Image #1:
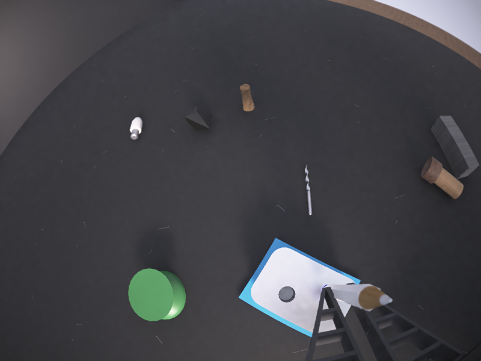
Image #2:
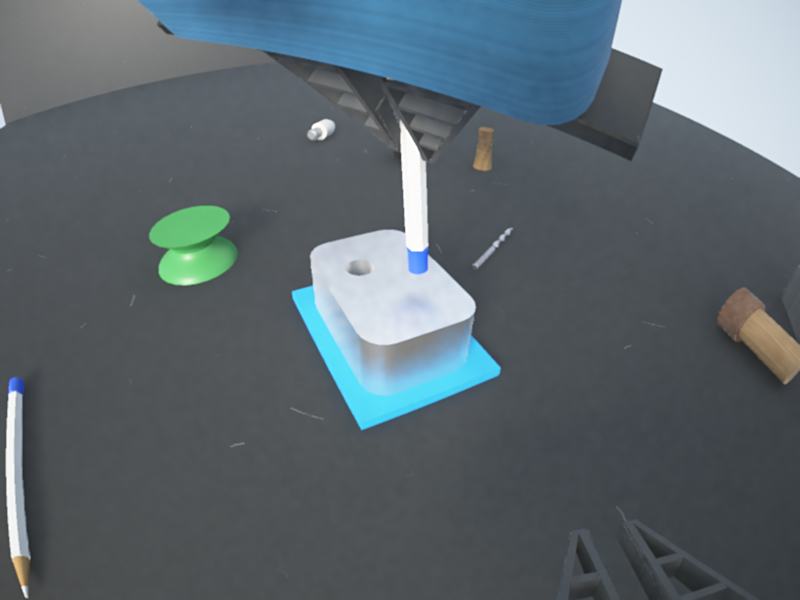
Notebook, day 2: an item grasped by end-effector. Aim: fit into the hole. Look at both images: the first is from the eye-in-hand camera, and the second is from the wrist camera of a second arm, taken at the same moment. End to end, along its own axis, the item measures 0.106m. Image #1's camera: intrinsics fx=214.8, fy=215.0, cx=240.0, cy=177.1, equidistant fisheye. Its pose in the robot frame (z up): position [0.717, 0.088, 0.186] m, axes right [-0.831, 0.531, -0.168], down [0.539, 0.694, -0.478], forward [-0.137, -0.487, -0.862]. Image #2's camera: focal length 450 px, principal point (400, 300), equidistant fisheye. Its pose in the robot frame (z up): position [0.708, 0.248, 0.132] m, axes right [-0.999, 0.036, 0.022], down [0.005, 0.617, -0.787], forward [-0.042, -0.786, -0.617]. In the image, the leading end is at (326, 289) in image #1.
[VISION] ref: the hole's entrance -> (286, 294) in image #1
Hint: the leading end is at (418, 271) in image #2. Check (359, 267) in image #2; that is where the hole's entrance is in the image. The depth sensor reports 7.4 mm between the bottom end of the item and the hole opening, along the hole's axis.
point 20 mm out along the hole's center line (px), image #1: (288, 295)
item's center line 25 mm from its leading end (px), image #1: (331, 291)
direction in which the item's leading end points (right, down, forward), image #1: [0.25, 0.47, 0.85]
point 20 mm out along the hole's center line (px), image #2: (358, 223)
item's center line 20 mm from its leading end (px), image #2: (416, 222)
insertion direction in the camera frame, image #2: [-0.02, 0.79, 0.62]
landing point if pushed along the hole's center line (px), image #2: (417, 287)
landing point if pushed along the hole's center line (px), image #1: (323, 289)

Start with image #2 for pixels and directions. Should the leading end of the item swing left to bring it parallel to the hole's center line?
yes

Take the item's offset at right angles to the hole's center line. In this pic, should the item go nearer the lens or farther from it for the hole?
Farther

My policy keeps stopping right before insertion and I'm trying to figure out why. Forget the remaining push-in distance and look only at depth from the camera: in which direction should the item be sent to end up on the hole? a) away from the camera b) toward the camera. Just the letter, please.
a

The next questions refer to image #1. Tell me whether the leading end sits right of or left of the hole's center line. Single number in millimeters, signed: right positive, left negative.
26.1

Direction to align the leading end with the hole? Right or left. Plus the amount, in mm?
26.1 mm left
